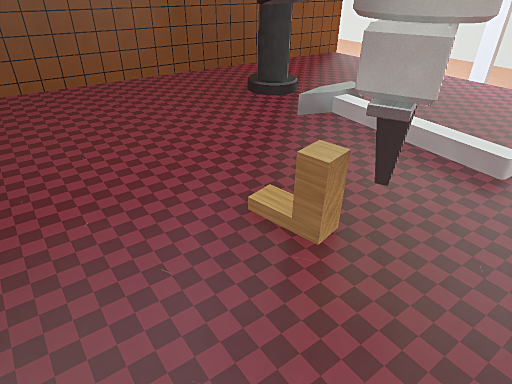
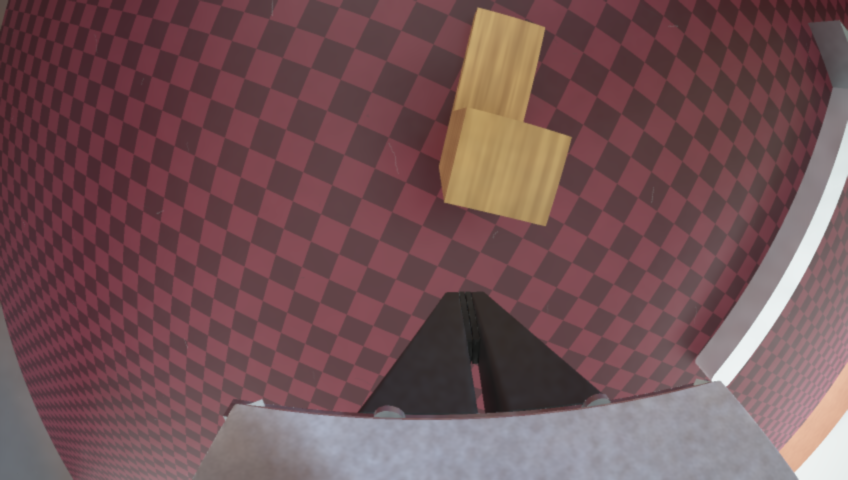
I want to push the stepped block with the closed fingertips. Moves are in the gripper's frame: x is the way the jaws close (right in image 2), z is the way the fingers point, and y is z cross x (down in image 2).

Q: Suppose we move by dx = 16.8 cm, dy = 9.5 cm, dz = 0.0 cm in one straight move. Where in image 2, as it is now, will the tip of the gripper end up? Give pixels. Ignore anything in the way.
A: [727, 419]

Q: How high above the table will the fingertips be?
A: 6.2 cm

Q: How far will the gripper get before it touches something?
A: All the way

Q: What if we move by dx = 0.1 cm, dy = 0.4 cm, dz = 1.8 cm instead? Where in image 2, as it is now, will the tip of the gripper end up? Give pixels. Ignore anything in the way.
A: [463, 286]

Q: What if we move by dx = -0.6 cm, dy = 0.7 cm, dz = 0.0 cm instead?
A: [444, 320]

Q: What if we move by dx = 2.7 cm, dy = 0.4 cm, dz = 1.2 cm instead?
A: [533, 293]

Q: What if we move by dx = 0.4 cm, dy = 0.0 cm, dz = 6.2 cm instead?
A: [461, 238]

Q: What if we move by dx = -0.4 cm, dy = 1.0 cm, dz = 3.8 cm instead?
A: [448, 278]

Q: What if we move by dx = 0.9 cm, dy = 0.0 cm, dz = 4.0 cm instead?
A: [476, 255]

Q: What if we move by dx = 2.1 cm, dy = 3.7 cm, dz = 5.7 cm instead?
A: [493, 310]

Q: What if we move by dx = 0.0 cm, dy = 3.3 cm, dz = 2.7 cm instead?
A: [456, 337]
